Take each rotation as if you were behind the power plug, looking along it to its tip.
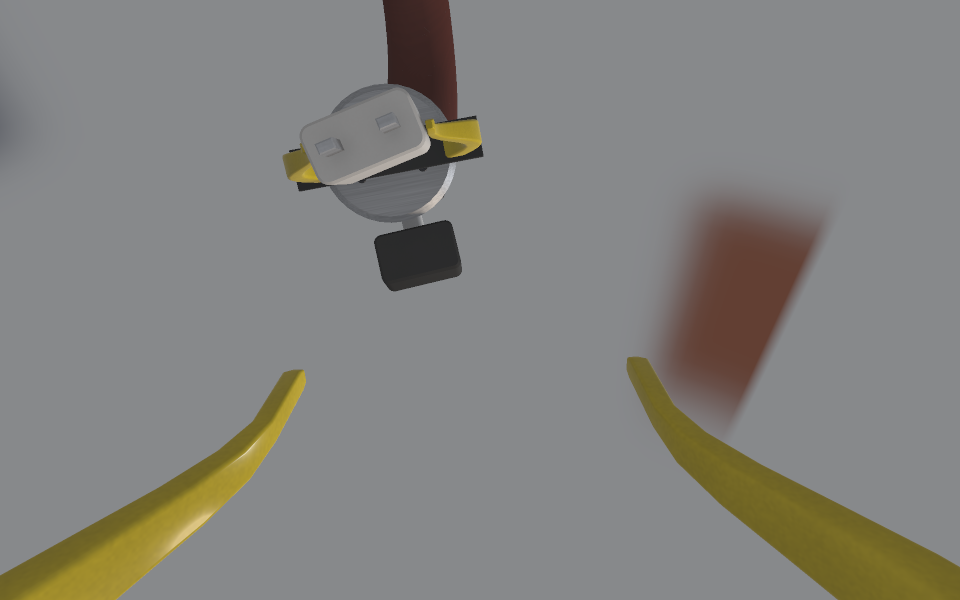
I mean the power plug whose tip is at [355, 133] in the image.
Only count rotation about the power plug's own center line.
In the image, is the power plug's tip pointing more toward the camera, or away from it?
Toward
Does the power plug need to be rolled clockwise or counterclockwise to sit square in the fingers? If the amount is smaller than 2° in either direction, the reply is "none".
Counterclockwise
